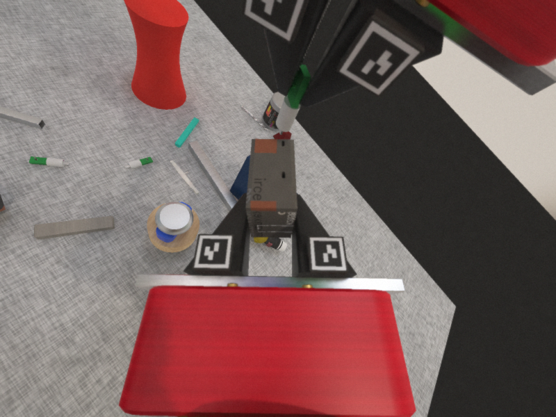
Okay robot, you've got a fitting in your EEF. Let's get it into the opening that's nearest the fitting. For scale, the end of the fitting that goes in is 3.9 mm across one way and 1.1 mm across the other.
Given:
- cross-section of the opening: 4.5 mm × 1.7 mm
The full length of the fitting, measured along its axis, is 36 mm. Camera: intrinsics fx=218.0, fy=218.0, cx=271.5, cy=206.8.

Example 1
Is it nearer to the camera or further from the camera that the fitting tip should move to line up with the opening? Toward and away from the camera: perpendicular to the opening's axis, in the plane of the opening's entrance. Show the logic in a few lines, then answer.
Tip at (280, 132), opening at (283, 143)
Gap along the axis ≈ 3.2 mm
Pushed straight in, it lands at (280, 136)
Its miss has a component of 6.5 px further from the camera
Scale that way ≈ 1.2 px/mm
Offset = 6.5 / 1.2 = 5.4 mm
Answer: nearer

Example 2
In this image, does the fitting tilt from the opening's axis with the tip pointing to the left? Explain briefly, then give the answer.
Tip at (280, 132)
30 mm back along its center line: (299, 84)
If it were straight, that would be at (283, 80)
The difference has a component of 16.7 px to the right
At about 2.16 px/mm, that's 16.7 / 2.16 = 7.7 mm
Its rear end leans asin(7.7 / 30) = 15° that way, so its tip points to the left
Answer: yes

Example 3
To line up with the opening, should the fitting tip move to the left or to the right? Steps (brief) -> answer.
Tip at (280, 132), opening at (283, 143)
Gap along the axis ≈ 3.2 mm
Pushed straight in, it lands at (280, 136)
Its miss has a component of 3.5 px to the left
Scale that way ≈ 1.7 px/mm
Offset = 3.5 / 1.7 = 2.1 mm
Answer: right

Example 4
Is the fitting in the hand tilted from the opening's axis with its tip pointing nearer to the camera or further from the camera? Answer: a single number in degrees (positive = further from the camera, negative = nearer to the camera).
+1

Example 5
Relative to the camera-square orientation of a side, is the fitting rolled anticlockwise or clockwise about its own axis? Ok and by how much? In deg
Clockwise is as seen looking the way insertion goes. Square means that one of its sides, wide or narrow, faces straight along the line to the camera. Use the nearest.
Hard to tell from this view: probably between 8° anticlockwise and 57° anticlockwise. I'd look again from closer, or from another side.
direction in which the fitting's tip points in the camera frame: [-0.27, 0.46, 0.85]
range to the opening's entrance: 13.2 cm
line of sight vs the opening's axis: 47°
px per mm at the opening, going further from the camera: 1.2
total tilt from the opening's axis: 15°
